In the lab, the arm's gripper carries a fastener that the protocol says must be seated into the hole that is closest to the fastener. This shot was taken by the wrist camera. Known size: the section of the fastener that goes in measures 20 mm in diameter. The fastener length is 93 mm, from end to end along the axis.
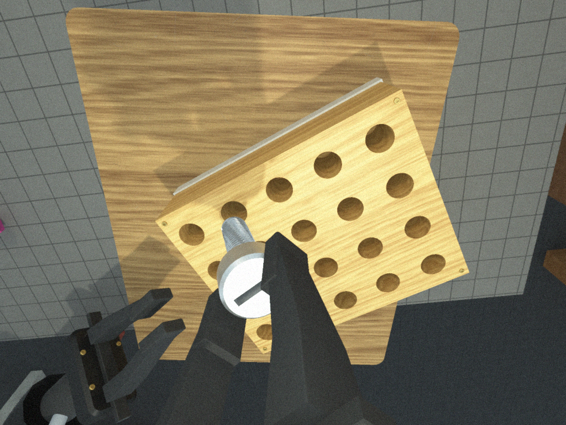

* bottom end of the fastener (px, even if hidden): (234, 228)
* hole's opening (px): (234, 213)
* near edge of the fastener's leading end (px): (236, 217)
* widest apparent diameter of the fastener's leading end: 24 px
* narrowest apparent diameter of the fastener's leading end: 22 px
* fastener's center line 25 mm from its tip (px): (238, 240)
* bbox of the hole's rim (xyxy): [220, 201, 247, 224]
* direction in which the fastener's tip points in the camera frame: [-0.27, -0.29, 0.92]
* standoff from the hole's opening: 13 mm
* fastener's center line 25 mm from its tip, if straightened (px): (229, 245)
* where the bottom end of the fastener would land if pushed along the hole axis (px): (236, 220)
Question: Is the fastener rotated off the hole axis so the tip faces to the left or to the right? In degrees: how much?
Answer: left, 11.9°
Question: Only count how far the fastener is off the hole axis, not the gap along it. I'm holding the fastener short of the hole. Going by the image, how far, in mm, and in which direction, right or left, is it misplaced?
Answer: 3 mm, right
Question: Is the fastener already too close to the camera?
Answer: No
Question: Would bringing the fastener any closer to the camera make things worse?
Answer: No
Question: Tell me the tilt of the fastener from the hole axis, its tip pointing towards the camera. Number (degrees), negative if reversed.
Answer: -13.4
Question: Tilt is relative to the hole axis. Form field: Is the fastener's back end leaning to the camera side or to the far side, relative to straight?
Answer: The back end leans 13.4° to the camera side.
